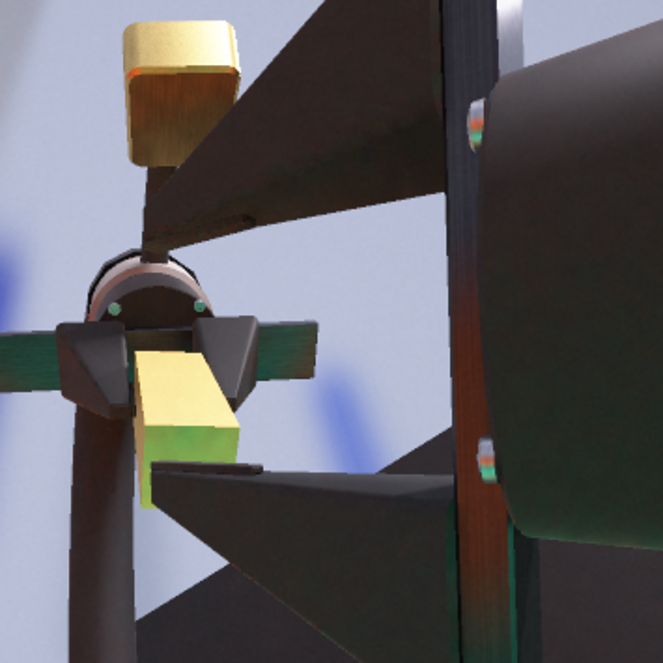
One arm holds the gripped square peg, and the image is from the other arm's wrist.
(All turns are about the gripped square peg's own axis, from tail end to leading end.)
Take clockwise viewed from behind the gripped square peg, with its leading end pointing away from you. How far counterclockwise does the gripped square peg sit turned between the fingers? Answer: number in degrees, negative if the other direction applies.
5

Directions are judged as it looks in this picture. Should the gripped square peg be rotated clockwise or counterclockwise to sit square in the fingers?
Counterclockwise
